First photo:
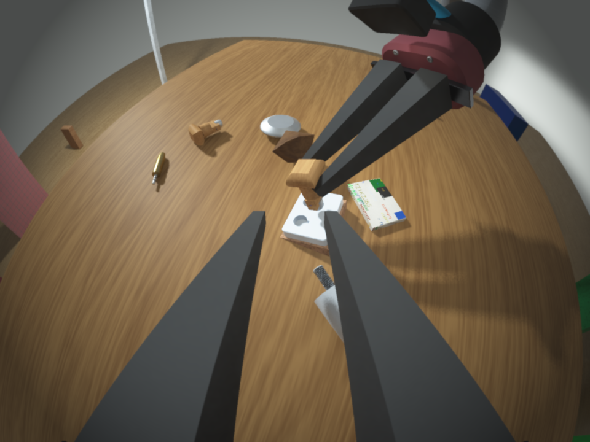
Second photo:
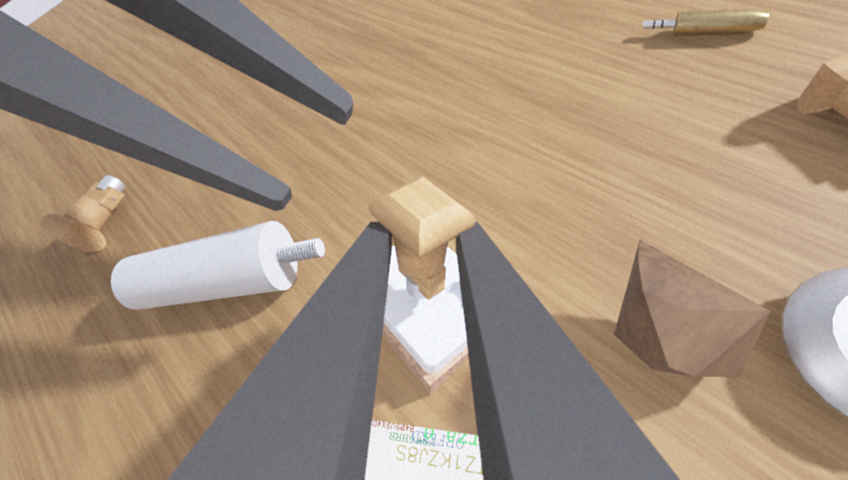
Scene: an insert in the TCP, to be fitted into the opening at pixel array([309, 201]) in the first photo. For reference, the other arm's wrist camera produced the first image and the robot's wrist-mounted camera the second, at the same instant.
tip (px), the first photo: (317, 206)
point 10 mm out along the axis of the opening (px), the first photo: (307, 193)
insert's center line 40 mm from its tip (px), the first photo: (304, 167)
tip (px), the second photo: (421, 288)
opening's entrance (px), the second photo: (459, 294)
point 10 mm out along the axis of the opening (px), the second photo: (460, 279)
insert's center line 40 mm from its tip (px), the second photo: (421, 202)
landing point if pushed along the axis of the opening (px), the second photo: (421, 297)
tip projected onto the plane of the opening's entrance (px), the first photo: (318, 211)

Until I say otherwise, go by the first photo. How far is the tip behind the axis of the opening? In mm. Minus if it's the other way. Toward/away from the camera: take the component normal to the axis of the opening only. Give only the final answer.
-12.4

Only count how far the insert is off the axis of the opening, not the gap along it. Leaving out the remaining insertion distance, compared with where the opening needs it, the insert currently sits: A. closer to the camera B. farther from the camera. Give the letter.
A

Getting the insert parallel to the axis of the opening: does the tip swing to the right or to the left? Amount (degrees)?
left, 7°

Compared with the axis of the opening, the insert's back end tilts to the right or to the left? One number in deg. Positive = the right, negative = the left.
-7
